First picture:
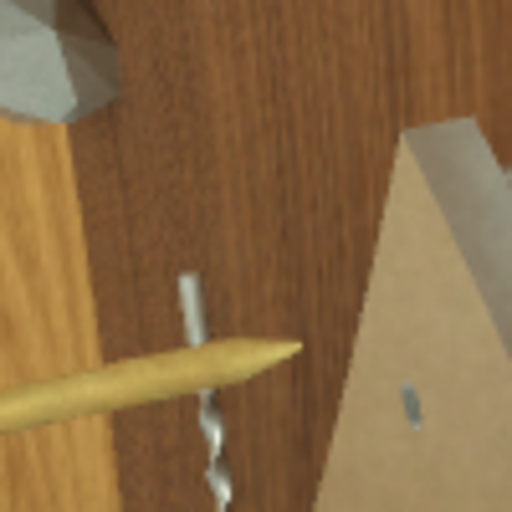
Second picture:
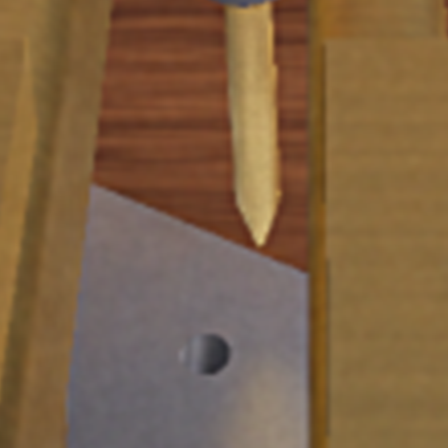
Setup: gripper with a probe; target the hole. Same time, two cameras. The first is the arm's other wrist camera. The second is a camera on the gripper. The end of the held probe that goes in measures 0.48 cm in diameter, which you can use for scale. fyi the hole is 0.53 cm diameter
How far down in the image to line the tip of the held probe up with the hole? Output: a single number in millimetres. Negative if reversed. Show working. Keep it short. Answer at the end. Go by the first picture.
Tip at (301, 344), hole at (411, 405)
Gap along the axis ≈ 9.8 mm
Pushed straight in, it lands at (386, 325)
Its miss has a component of 83.3 px up in the image
Scale that way ≈ 9.61 px/mm
Offset = 83.3 / 9.61 = 8.7 mm
Answer: 8.7
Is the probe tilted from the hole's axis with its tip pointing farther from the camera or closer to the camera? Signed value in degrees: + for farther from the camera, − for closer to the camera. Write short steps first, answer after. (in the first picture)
If it were straight, the probe would be seen about 75° from end-on
It's seen about 78° from end-on
Its tail end leans 78 - 75 = 3° farther from the camera, so its tip points closer to the camera
Answer: -3
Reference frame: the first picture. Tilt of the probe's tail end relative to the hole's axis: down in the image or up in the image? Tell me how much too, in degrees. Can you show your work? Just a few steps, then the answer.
Tip at (301, 344)
20 mm back along its center line: (119, 385)
If it were straight, that would be at (121, 386)
The difference has a component of 1.3 px up in the image
At about 9.69 px/mm, that's 1.3 / 9.69 = 0.1 mm
Its tail end leans asin(0.1 / 20) = 0° that way
Answer: 0°
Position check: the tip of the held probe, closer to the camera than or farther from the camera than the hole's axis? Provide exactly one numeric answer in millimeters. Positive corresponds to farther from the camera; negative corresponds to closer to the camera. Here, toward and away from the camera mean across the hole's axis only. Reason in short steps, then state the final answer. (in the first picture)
The first picture: tip at (301, 344), hole at (411, 405)
The second picture: tip at (260, 242), hole at (206, 354)
Let g be the gap along the axis, d the offset away from the first picture's camera, and s the offset downward in the first picture
s ≈ -8.7 mm
In the first picture it looks 9.9 mm out along the axis: 0.95 g + 0.32 d + 0.01 s = 9.9
In the second picture it looks 10.8 mm out along the axis: 0.59 g + 0.7 d - 0.4 s = 10.8
Solving: g = 9.8 mm, d = 2.2 mm
Answer: 2.2
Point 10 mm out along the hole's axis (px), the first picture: (324, 425)
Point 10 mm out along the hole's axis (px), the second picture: (203, 294)
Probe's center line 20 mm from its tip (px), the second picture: (252, 107)
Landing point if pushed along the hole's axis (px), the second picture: (261, 301)
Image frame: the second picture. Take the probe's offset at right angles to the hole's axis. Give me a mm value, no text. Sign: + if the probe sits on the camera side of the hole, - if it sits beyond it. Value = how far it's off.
-6.4
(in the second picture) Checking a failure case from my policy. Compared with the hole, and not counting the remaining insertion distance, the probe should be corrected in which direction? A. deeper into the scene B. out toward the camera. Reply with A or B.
B
